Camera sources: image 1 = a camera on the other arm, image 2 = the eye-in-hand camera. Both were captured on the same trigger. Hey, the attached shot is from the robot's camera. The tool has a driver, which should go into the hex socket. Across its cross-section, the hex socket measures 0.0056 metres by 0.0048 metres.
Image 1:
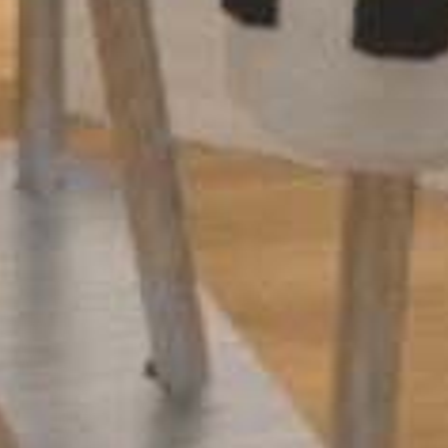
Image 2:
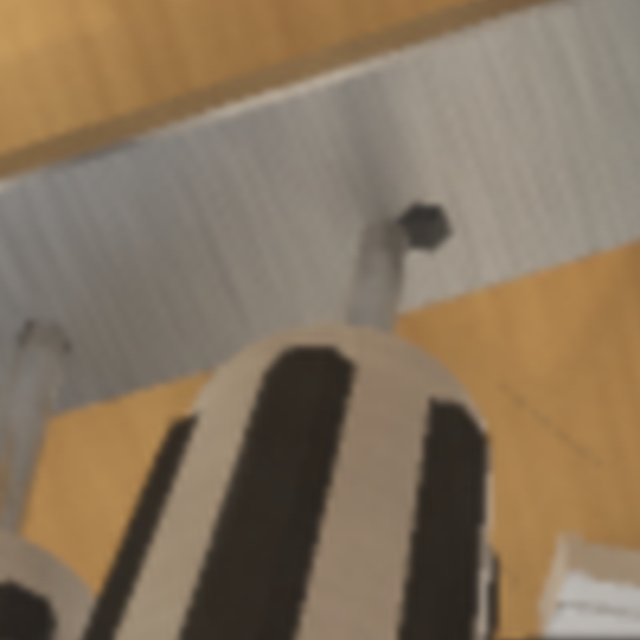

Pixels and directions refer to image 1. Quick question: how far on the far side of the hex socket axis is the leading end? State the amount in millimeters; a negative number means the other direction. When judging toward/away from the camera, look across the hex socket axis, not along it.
-3.4

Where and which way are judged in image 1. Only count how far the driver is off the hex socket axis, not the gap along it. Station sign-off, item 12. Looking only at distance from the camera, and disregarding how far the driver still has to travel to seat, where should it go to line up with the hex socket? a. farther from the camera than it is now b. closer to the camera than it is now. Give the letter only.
a

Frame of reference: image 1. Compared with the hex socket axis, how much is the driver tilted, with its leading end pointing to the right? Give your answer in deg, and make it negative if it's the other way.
9.5

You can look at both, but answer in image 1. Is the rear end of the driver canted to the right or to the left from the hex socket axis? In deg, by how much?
Left, 9.5 deg

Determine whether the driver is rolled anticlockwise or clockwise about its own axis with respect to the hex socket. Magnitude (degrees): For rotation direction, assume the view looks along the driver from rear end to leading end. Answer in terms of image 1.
Hard to tell from this view: probably between 33.0 deg clockwise and 4.0 deg clockwise. A closer look or another angle would help.

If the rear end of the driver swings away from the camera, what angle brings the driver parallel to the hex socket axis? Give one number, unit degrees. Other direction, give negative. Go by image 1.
4.6

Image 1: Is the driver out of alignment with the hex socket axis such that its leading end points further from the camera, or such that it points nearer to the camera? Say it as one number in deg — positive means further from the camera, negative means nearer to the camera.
4.6
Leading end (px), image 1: (185, 385)
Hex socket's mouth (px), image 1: (171, 370)
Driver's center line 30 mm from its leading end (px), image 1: (134, 89)
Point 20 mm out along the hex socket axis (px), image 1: (178, 168)
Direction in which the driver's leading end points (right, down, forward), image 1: [0.22, 0.82, 0.53]
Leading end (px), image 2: (386, 240)
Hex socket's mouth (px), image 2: (423, 227)
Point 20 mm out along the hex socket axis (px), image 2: (428, 339)
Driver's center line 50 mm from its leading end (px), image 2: (337, 467)
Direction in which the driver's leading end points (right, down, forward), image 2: [0.12, -0.27, 0.95]
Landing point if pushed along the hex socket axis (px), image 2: (386, 237)
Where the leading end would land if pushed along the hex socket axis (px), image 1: (185, 390)
